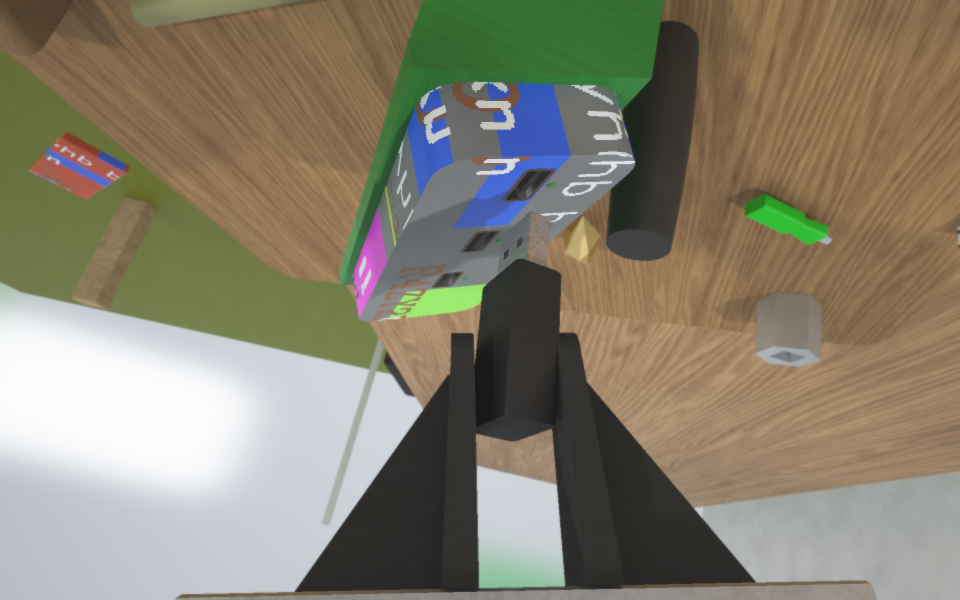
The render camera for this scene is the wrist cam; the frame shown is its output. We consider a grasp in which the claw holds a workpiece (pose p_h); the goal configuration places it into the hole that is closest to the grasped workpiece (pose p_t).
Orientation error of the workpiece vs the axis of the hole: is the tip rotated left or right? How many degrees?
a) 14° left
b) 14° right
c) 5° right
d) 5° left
b
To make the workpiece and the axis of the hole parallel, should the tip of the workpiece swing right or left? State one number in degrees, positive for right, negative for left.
-14
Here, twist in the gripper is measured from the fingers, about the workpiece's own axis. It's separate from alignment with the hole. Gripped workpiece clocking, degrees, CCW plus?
-25°
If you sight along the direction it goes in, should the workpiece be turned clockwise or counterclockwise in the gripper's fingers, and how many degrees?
Counterclockwise, 25 degrees
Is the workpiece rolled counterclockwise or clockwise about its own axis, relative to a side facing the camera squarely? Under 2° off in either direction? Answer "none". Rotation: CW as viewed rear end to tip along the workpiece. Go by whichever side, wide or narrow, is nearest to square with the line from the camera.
Clockwise
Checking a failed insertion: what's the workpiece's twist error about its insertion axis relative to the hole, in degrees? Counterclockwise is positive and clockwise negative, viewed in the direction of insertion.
-9°
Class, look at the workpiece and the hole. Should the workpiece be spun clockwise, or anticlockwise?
anticlockwise
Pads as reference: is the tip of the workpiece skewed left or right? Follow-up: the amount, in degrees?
6° right
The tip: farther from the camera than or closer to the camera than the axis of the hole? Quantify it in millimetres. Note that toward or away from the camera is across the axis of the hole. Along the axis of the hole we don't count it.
2.2 mm farther
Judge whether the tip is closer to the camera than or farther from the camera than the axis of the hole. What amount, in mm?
2.2 mm farther
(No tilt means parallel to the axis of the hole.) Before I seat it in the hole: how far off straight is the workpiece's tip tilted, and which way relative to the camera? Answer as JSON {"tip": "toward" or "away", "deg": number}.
{"tip": "away", "deg": 17}
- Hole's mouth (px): (527, 185)
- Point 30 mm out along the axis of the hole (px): (561, 330)
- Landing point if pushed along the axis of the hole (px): (516, 192)
